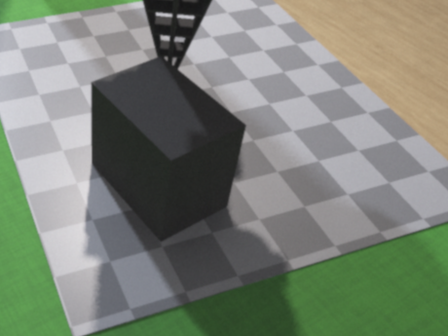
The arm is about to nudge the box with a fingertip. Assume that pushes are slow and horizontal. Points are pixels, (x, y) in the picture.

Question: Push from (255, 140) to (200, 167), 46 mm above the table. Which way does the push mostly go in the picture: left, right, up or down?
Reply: left

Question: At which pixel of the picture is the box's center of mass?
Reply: (161, 146)

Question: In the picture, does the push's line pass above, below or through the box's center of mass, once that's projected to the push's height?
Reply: Below it

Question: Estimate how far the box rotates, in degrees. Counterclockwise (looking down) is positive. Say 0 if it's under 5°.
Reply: -33
